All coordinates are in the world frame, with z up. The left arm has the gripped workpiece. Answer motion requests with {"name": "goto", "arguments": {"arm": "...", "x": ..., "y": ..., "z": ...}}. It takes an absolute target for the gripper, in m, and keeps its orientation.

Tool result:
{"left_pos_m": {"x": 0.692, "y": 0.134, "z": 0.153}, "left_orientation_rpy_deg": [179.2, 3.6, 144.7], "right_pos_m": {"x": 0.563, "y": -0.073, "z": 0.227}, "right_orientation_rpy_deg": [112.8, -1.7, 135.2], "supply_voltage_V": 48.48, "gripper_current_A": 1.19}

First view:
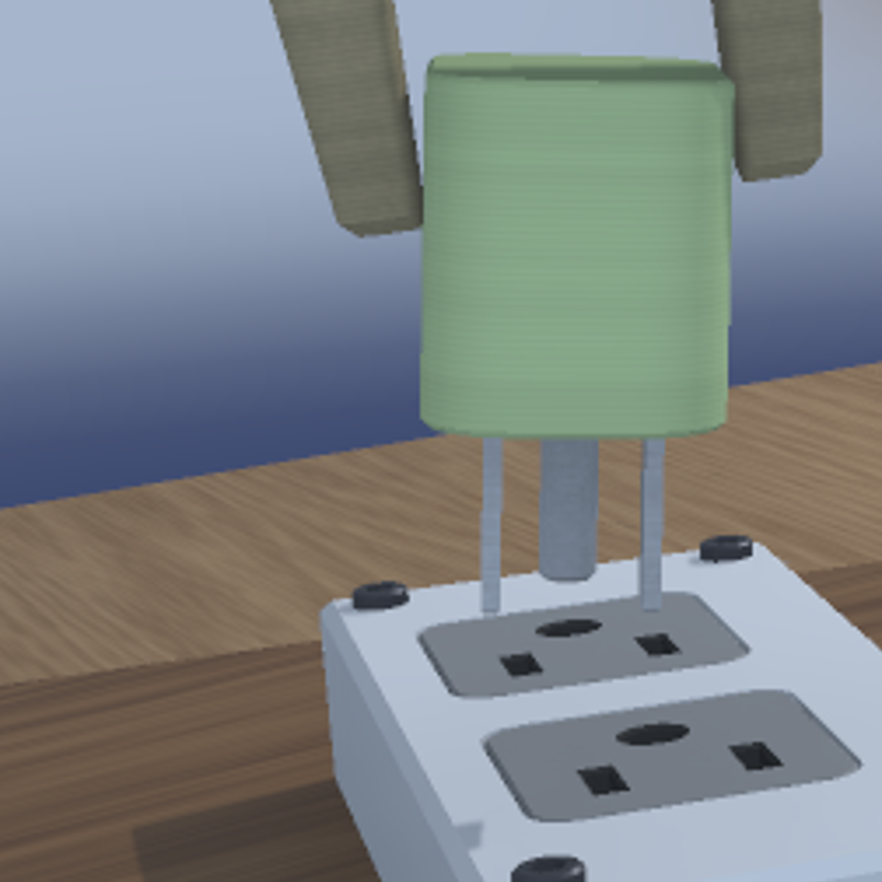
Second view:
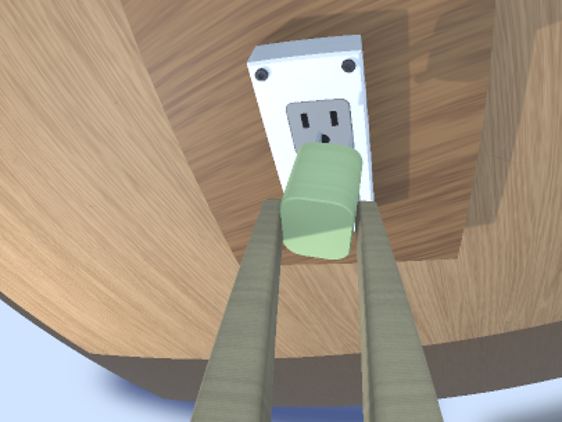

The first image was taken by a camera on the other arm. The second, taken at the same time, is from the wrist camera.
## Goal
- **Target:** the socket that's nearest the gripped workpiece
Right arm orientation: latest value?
[112.8, -1.7, 135.2]
